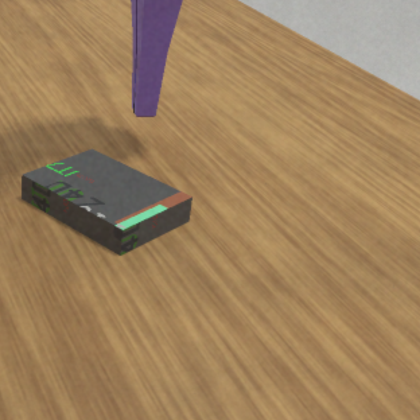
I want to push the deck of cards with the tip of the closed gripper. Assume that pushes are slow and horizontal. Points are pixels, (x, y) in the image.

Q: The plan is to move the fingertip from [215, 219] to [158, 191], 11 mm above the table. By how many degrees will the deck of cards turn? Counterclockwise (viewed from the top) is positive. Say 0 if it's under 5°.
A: 24
